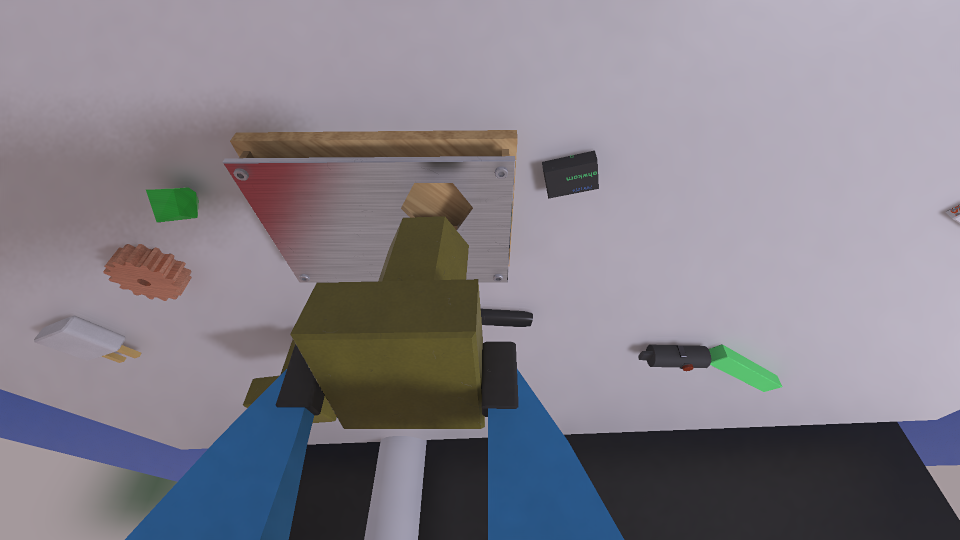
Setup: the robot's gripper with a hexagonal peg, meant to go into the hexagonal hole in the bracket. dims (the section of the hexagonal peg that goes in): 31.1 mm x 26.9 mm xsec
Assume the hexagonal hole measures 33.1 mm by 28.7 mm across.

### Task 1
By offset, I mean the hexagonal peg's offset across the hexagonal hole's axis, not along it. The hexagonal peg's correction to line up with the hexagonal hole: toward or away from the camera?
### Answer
Away

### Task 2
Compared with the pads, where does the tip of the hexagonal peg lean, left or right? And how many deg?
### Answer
right, 1 degree

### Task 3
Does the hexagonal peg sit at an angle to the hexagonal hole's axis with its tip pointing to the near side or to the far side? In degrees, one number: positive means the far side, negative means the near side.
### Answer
11

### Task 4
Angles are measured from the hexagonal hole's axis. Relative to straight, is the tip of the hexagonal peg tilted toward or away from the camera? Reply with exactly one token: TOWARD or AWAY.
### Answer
AWAY

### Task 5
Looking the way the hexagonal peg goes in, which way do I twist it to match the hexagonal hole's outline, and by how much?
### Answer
Clockwise, 2°

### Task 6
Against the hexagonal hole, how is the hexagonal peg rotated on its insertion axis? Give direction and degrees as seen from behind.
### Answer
Anticlockwise 2°

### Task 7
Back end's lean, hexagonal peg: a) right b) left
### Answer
b
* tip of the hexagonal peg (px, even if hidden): (429, 244)
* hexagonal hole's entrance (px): (436, 208)
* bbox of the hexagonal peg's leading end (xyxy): [394, 217, 464, 269]
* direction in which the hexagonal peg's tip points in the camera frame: [0.03, -0.65, 0.76]
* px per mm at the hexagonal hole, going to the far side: 1.6
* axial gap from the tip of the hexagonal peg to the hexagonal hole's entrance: 30.4 mm
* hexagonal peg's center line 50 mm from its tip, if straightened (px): (414, 365)
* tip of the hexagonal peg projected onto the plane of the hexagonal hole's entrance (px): (435, 193)
